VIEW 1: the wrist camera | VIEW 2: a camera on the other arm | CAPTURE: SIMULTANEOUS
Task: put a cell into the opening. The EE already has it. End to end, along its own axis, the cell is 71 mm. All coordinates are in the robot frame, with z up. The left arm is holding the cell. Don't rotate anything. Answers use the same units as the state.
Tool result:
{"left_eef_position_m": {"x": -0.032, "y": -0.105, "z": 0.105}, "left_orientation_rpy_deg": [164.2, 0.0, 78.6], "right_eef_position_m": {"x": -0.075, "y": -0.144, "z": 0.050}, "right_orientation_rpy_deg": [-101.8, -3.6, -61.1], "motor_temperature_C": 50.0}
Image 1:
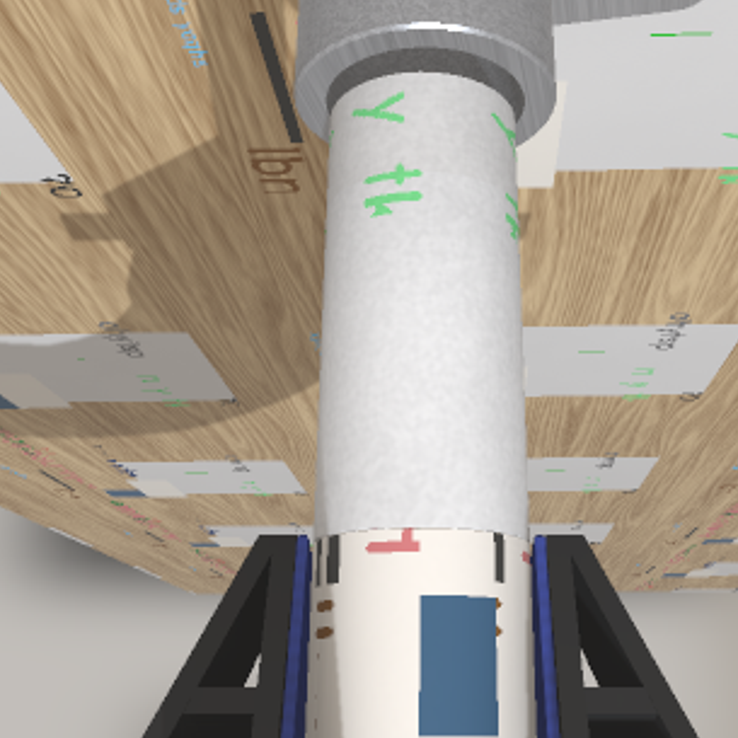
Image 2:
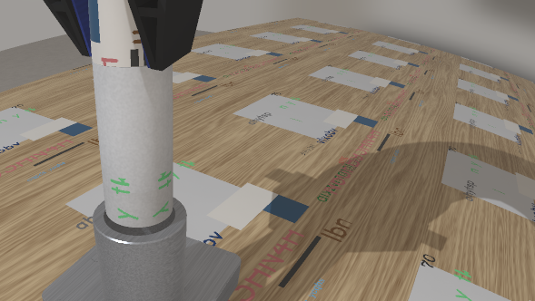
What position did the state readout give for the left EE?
{"x": -0.032, "y": -0.105, "z": 0.105}
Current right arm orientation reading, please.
[-101.8, -3.6, -61.1]
